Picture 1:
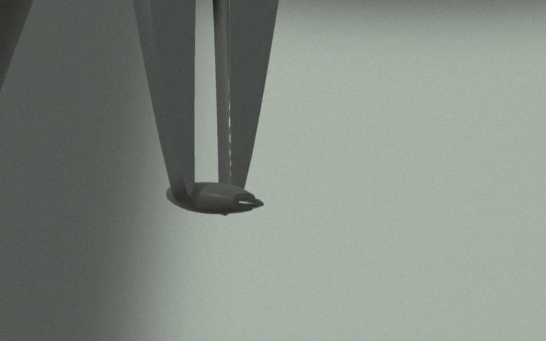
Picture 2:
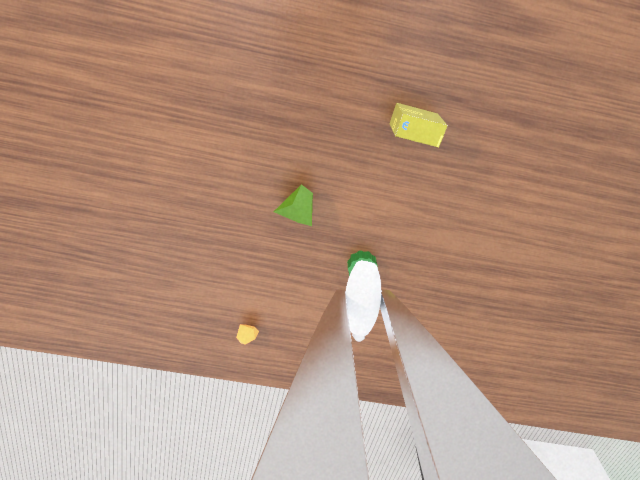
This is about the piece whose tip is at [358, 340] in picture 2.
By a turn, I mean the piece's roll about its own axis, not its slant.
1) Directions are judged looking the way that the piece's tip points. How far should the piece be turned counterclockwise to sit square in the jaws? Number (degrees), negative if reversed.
+17
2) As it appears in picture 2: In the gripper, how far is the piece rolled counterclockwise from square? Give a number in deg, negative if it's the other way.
-17
